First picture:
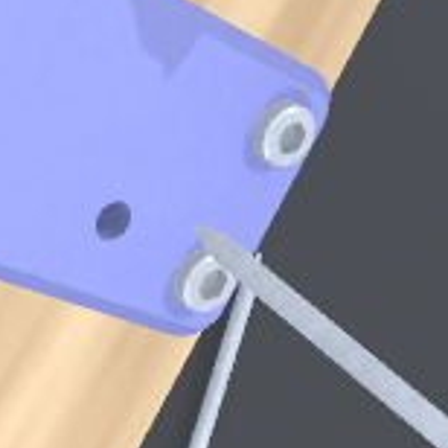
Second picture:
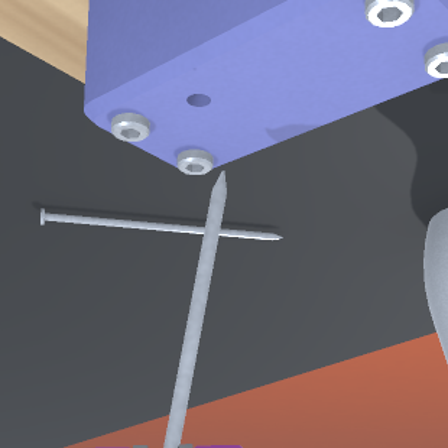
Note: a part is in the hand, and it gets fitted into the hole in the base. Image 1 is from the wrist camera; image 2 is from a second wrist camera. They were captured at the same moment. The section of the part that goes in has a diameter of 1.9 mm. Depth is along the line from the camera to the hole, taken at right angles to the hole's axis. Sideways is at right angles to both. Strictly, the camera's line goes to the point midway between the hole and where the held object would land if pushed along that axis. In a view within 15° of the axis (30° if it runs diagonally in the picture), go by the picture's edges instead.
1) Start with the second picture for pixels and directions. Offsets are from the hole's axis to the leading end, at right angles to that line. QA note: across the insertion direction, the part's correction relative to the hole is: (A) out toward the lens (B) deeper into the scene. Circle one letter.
A
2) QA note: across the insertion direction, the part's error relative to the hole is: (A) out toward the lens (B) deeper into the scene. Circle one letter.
B
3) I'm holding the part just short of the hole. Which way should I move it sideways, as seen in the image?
Left.
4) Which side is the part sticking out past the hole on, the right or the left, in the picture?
right
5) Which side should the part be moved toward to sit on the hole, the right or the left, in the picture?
left
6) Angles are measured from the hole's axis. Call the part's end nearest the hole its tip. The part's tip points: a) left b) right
b
